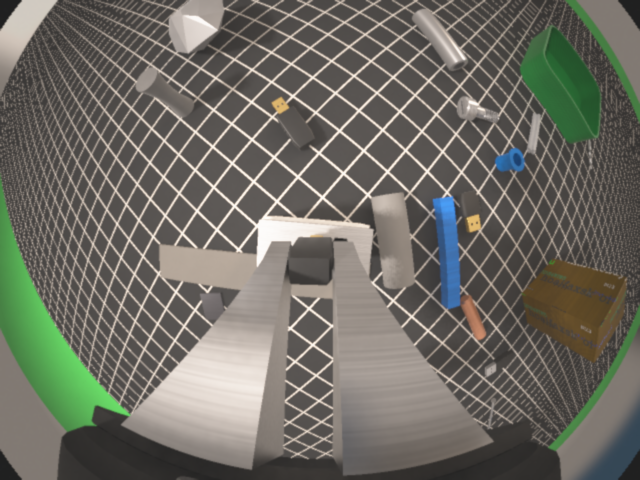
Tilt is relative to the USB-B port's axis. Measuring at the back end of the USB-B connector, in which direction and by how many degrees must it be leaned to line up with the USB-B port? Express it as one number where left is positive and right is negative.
-2°
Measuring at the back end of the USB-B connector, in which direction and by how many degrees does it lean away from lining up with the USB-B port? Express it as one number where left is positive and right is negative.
+2°
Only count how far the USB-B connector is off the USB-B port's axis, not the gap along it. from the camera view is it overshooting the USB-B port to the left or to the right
to the left
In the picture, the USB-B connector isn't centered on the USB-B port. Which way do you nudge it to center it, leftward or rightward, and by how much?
Rightward, 11.3 mm
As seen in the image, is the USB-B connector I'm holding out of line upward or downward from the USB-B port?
upward
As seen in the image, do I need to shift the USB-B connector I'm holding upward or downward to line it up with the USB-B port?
downward
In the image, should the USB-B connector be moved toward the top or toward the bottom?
Bottom
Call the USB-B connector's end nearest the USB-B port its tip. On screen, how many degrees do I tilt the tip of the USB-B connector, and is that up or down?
6°, down
